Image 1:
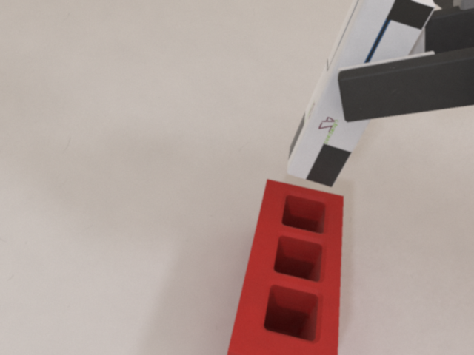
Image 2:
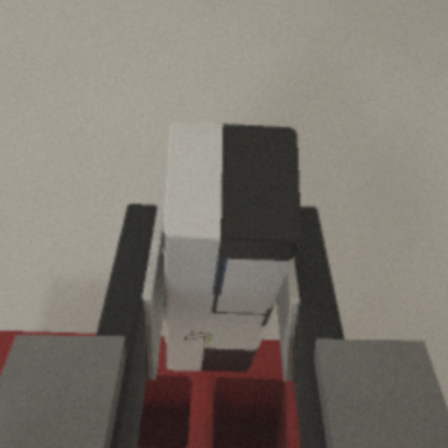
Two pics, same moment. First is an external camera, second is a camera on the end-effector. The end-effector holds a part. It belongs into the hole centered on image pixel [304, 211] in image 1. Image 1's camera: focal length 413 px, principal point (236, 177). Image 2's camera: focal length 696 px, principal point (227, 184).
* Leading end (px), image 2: (209, 330)
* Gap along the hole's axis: 49 mm
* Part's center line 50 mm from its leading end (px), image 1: (354, 78)
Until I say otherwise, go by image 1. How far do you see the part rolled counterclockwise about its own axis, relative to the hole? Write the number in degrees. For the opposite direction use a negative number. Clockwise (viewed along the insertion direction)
1
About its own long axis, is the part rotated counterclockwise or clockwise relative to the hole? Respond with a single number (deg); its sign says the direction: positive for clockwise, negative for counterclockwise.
-1
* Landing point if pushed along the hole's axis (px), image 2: (210, 391)
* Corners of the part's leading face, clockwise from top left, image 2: (170, 289), (249, 292), (250, 372), (165, 370)
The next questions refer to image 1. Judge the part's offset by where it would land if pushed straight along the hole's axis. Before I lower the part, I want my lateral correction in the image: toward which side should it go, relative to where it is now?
The right.
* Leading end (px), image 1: (310, 165)
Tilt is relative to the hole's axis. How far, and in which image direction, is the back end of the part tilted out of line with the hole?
7° to the right
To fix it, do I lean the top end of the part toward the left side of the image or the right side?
Left side
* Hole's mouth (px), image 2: (249, 412)
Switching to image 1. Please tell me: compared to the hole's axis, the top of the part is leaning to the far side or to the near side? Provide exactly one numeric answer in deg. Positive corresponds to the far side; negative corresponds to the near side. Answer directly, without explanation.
5
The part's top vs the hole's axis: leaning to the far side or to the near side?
Far side
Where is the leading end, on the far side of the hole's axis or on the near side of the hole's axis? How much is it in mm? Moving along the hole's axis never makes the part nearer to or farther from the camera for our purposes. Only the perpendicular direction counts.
Near side, 14 mm
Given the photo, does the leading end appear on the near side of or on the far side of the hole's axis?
Near side
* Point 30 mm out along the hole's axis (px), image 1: (316, 176)
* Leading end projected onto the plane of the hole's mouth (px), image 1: (291, 226)
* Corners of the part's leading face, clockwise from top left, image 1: (290, 144), (333, 158), (333, 188), (286, 173)
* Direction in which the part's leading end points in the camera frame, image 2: [-0.07, 0.48, 0.87]
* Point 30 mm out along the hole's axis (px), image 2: (253, 379)
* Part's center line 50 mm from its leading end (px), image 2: (220, 261)
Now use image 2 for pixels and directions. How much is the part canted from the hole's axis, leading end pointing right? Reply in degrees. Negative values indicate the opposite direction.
-4
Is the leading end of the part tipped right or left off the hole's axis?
Left
